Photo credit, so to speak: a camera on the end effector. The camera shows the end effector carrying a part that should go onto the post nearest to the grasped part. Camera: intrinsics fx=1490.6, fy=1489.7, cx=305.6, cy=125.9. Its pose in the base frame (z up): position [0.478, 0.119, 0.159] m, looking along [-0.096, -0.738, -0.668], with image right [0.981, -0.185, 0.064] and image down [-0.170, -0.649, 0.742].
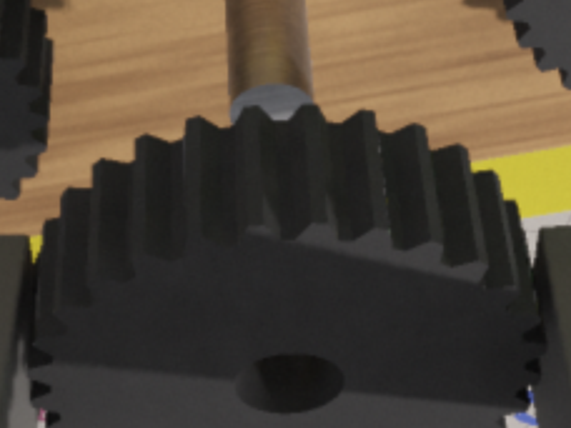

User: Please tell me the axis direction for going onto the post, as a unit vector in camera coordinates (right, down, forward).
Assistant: [-0.06, -0.74, 0.67]
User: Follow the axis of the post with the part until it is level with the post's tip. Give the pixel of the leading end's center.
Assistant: (271, 92)
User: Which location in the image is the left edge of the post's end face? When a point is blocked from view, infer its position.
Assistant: (229, 116)
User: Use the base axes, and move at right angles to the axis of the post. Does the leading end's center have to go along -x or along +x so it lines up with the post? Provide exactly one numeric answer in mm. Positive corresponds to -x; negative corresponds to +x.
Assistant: 0.5
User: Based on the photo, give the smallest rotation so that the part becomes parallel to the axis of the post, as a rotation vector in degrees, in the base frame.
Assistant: [0, 0, 0]
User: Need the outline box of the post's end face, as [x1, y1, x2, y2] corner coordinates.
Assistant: [229, 83, 315, 141]
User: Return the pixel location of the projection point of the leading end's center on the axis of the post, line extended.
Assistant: (284, 289)
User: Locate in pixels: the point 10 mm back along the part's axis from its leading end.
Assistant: (287, 357)
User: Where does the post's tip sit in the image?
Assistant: (272, 113)
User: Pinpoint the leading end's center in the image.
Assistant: (282, 269)
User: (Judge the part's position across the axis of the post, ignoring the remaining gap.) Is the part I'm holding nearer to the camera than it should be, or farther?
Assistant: It's nearer than it should be.
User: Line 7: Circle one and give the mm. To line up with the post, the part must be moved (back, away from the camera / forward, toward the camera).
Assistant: Back, away from the camera, 3.3 mm
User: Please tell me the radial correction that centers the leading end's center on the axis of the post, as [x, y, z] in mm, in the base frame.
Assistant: [-0.5, -3.3, 0.0]
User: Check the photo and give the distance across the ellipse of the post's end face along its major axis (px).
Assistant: 86 px
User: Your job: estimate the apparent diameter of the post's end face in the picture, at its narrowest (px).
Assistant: 58 px
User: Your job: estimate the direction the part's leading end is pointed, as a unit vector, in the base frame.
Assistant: [0.01, 0.00, -1.00]
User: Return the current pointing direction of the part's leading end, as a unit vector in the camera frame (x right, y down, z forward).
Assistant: [-0.06, -0.74, 0.67]
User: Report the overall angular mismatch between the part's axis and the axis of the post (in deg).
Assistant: 0 degrees
